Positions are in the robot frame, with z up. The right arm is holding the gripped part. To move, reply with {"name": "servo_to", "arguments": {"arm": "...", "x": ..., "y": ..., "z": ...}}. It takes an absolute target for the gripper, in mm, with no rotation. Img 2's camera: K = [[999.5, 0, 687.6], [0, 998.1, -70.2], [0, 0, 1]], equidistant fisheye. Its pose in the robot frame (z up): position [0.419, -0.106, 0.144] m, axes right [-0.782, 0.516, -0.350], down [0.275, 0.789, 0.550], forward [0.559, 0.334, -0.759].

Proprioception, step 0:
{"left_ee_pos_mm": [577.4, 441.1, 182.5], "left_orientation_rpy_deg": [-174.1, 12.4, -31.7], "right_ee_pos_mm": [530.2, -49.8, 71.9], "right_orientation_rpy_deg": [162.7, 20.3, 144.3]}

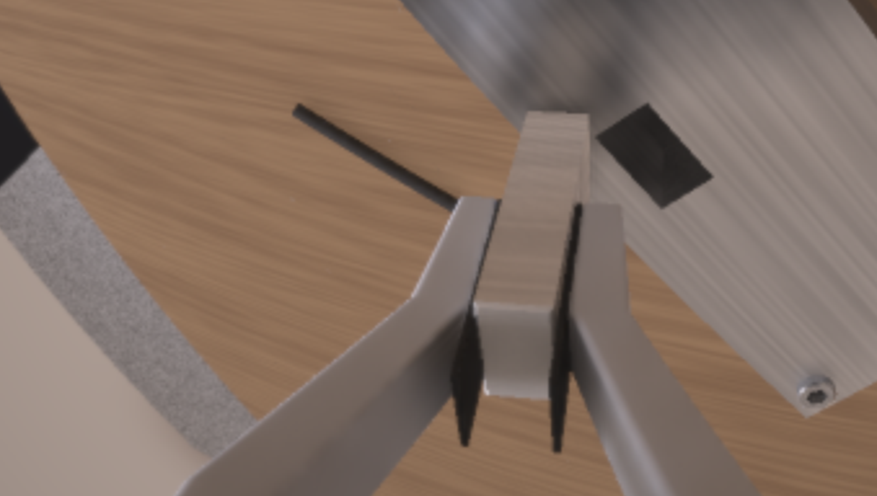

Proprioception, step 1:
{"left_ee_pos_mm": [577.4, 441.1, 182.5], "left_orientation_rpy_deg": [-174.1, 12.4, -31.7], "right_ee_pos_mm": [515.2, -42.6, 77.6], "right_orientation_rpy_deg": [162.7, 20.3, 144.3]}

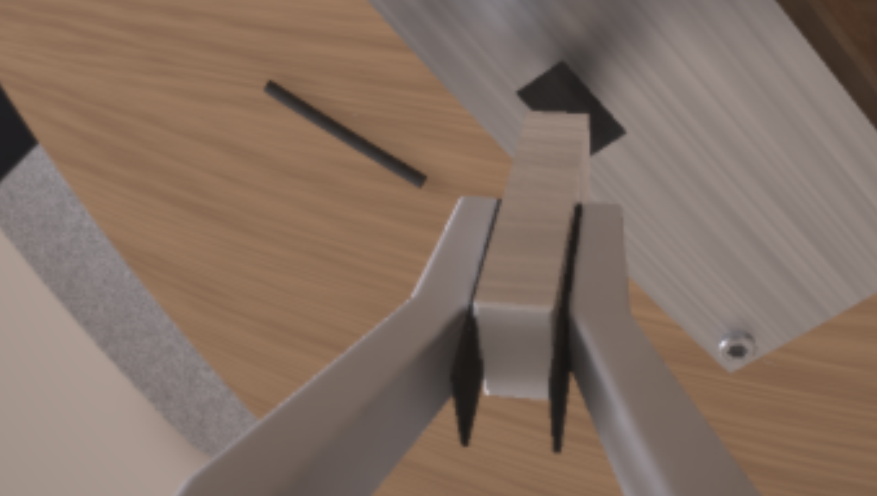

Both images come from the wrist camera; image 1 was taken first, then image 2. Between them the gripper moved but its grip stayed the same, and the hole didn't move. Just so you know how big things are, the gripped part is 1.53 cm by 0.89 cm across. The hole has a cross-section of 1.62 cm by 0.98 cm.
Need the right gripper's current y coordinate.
-42.6
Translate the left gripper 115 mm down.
{"name": "servo_to", "arguments": {"arm": "left", "x": 577.4, "y": 441.1, "z": 67.5}}
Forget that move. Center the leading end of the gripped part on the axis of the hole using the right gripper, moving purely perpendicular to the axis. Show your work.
Now at [515.2, -42.6, 77.6]
Move by [-0.7, -0.1, -0.4]
x: 515.2 - 0.7 = 514.5
y: -42.6 - 0.1 = -42.7
z: 77.6 - 0.4 = 77.2
Final answer: {"name": "servo_to", "arguments": {"arm": "right", "x": 514.5, "y": -42.7, "z": 77.2}}
